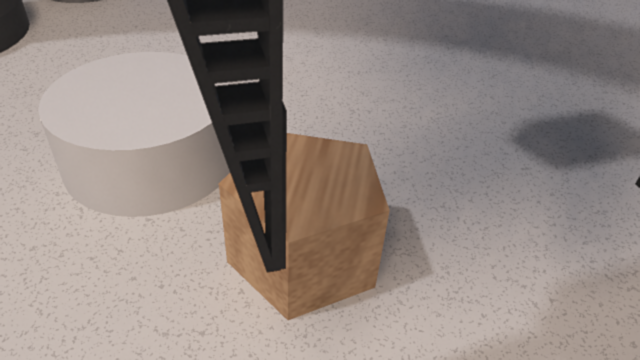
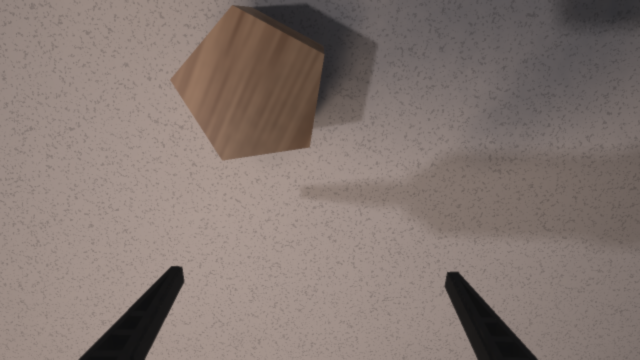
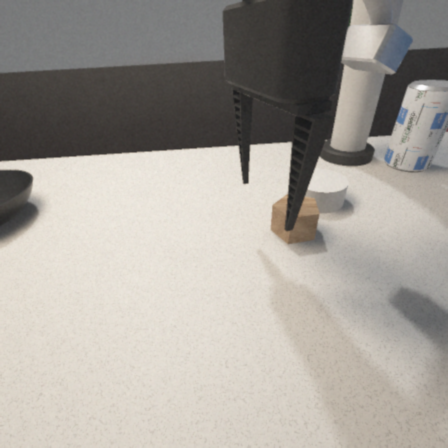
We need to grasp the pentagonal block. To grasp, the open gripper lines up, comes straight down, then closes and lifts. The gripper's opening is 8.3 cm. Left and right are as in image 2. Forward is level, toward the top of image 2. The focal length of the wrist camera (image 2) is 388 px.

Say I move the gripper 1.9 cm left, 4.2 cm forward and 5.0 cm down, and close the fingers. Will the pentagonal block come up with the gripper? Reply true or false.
true
